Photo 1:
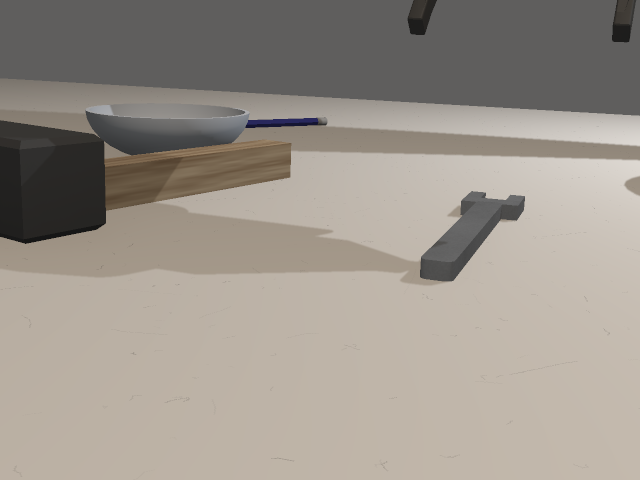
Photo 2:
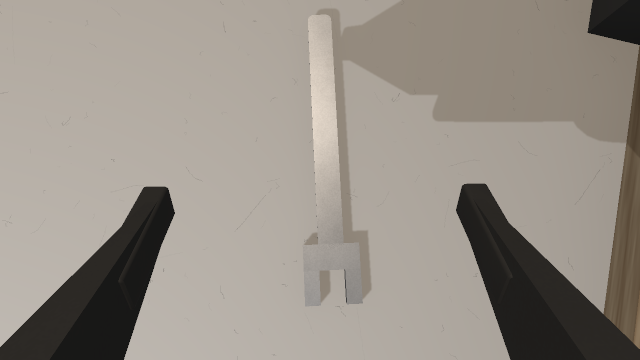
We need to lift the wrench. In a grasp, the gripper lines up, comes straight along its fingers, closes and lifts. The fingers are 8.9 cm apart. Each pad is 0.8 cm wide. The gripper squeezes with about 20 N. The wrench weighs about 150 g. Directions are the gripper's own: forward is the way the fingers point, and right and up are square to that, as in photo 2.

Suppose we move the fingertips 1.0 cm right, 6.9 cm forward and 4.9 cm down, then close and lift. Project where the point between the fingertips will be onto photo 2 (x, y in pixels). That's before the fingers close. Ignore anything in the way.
(334, 191)

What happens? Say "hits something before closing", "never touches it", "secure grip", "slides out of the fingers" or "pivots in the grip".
slides out of the fingers
